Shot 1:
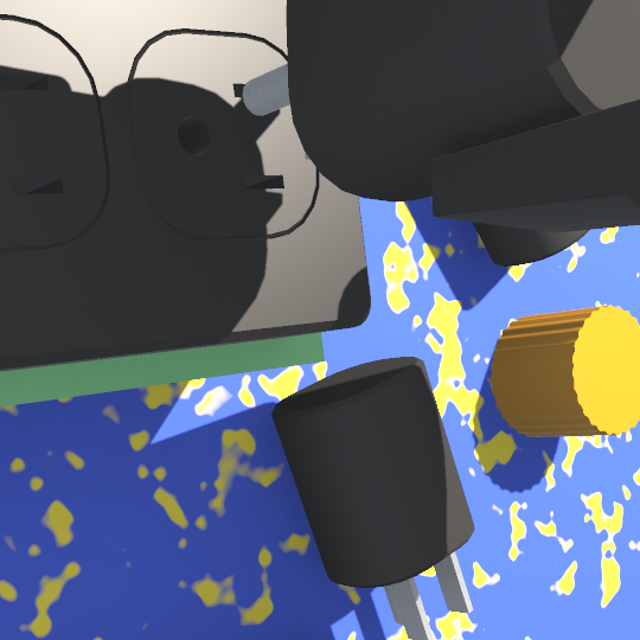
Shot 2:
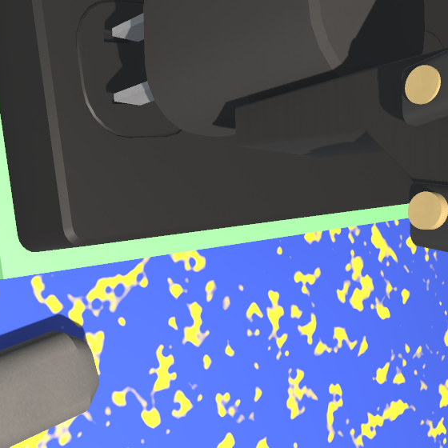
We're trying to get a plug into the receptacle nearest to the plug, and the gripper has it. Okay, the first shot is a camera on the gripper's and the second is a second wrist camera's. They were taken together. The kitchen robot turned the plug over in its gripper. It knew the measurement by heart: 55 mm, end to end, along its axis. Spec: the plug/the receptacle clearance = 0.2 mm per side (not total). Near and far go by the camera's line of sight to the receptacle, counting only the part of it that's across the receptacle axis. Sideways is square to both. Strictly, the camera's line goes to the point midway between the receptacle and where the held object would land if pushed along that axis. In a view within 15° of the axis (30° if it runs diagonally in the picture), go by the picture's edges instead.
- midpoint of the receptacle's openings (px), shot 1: [229, 136]
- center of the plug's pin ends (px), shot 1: [290, 105]
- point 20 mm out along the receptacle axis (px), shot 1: [319, 101]
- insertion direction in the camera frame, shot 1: [-0.61, 0.00, 0.79]
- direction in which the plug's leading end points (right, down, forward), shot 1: [-0.61, 0.01, 0.79]
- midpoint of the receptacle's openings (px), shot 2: [139, 69]
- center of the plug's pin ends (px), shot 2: [145, 71]
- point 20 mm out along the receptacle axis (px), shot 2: [201, 44]
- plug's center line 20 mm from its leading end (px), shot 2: [212, 45]
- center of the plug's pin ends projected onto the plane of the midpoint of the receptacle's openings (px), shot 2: [122, 80]
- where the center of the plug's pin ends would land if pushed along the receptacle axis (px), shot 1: [256, 119]
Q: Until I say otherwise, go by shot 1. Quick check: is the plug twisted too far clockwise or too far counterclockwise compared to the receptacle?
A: clockwise
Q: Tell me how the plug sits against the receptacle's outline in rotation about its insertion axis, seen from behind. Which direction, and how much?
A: Clockwise, 7 degrees
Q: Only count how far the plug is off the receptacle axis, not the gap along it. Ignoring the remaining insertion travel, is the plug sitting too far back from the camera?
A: Yes.
